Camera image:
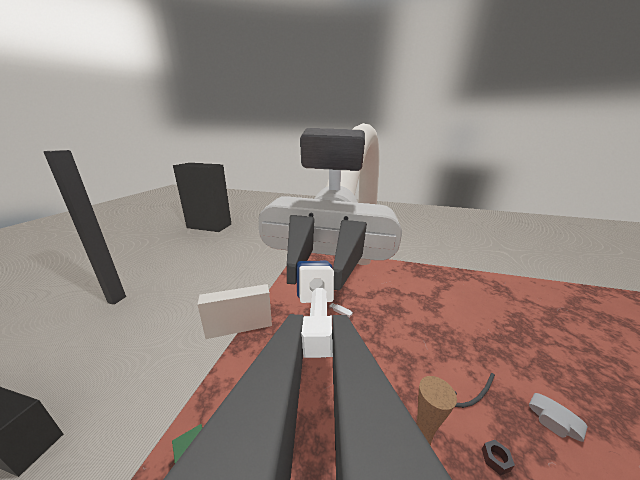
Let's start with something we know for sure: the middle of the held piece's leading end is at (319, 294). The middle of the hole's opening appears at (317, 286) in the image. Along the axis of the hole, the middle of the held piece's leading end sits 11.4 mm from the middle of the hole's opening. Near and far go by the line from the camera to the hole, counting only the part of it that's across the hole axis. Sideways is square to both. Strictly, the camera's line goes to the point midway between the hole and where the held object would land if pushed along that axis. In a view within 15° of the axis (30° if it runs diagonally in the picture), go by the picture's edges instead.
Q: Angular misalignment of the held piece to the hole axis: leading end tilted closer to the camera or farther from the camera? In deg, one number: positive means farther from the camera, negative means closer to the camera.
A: -8
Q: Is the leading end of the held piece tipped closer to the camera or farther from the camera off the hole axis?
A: closer
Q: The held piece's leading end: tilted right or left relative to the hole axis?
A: right
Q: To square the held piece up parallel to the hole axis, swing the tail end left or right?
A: right
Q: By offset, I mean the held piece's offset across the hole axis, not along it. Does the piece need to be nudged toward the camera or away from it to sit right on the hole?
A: Toward it
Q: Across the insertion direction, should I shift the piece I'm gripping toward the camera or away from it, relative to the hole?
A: I should shift it toward the camera.
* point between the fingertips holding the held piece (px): (318, 328)
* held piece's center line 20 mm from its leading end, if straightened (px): (324, 306)
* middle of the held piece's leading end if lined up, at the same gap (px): (319, 291)
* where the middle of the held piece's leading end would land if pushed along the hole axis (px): (317, 288)
